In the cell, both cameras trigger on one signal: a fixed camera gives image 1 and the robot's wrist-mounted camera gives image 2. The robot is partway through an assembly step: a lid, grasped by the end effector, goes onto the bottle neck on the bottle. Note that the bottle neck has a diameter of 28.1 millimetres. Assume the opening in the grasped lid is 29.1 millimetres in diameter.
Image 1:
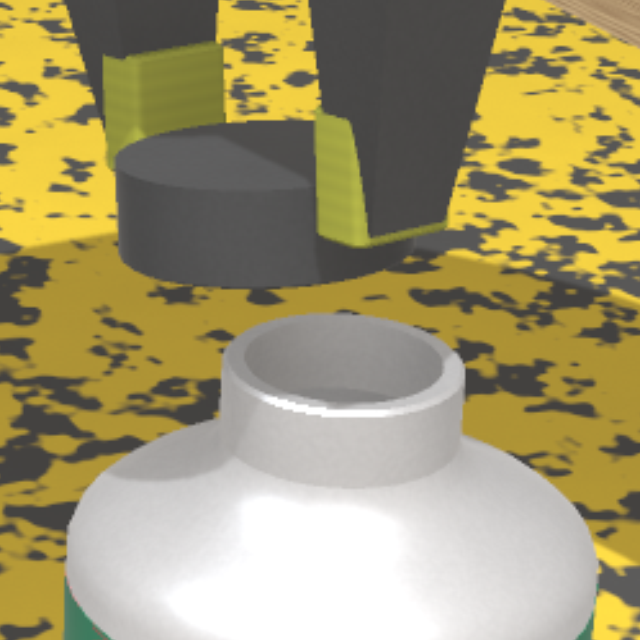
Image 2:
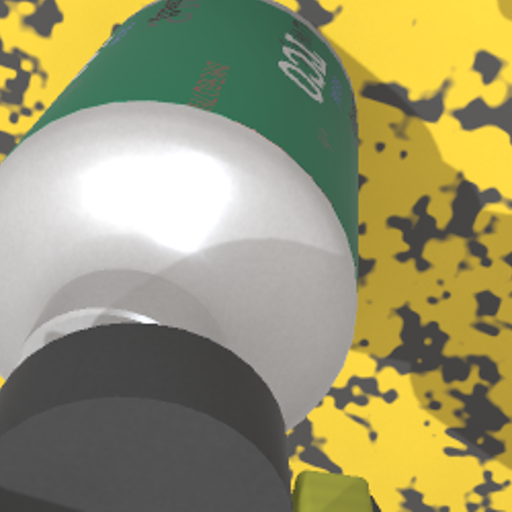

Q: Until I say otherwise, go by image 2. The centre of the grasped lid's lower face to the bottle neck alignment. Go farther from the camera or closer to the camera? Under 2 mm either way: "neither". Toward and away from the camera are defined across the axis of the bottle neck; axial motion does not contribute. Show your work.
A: Image 2: leading end at [137, 445], bottle neck at [113, 402]
Image 1: leading end at [267, 248], bottle neck at [344, 360]
Let g be the gap along the axis, d the offset away from image 2's camera, and s the offset to the right in image 2
s ≈ 4.5 mm
In image 2 it looks 3.1 mm out along the axis: 0.69 g + 0.73 d - 0.02 s = 3.1
In image 1 it looks -9.4 mm across the axis (right is positive): 0.86 d - 0.51 s = -9.4
Solving: g = 13.4 mm, d = -8.3 mm
Final answer: Farther
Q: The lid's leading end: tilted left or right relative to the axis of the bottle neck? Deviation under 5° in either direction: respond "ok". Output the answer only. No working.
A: Left
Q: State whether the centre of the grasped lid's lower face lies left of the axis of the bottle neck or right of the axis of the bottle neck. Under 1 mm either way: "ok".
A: Right
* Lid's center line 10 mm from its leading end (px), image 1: [264, 163]
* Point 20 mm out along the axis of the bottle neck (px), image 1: [354, 199]
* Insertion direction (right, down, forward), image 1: [-0.05, 0.93, 0.37]
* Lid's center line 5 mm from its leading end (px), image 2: [133, 481]
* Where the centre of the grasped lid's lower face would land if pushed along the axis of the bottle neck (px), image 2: [163, 365]
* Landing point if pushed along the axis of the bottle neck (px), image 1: [262, 356]
